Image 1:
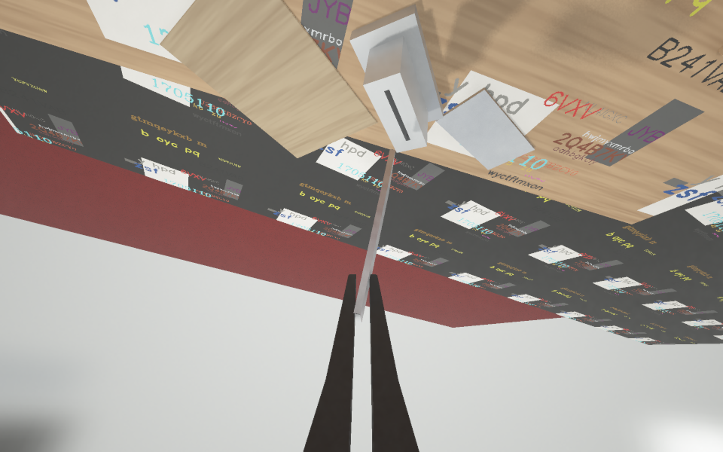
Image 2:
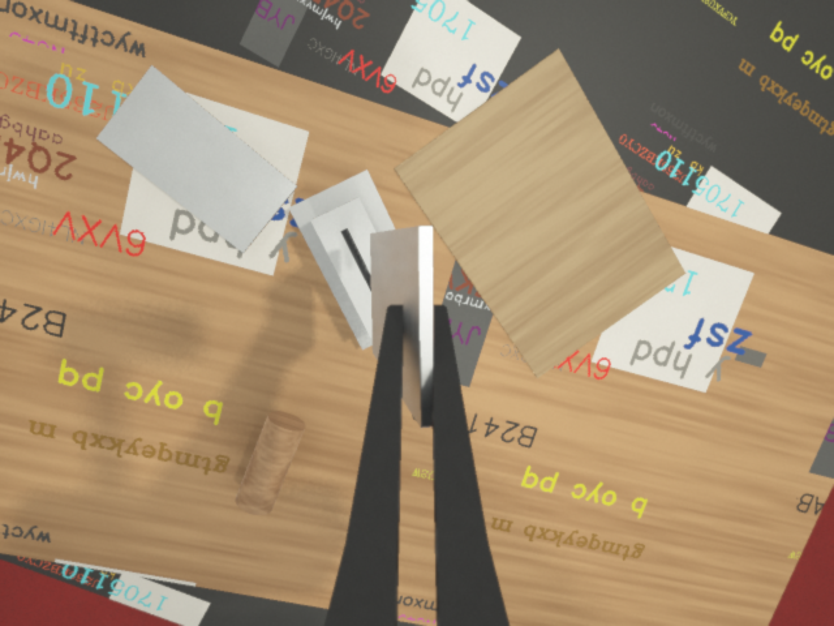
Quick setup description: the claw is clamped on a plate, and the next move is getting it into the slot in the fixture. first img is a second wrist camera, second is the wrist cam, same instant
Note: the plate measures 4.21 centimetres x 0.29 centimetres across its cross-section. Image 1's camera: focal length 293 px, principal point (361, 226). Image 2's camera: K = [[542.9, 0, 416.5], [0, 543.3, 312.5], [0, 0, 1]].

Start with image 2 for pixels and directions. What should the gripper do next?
Swing the plate's rear end 5 degrees to the left and 5 degrees toward the bottom of the picture, pivoting on its leading end. Twist it 25 degrees anticlockwise, as seen from its rear end. Move the plate 2.1 mm to the left and 0.6 mm toward the top of the picture. Then slide it straight in.
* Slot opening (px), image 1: (398, 117)
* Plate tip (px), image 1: (389, 172)
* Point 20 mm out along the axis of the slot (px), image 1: (396, 140)
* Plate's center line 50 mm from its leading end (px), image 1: (371, 254)
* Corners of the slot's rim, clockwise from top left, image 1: (383, 91), (389, 89), (410, 140), (406, 141)
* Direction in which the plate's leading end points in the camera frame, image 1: [0.21, -0.90, 0.37]
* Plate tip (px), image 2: (375, 293)
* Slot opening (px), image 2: (366, 274)
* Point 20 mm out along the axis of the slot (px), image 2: (367, 281)
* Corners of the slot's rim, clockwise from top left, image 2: (340, 231), (347, 227), (391, 315), (384, 319)
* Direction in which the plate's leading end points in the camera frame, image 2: [-0.20, -0.12, 0.97]
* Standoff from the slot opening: 44.7 mm
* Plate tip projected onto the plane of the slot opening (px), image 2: (371, 275)
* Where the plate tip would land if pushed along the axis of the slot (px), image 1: (395, 116)
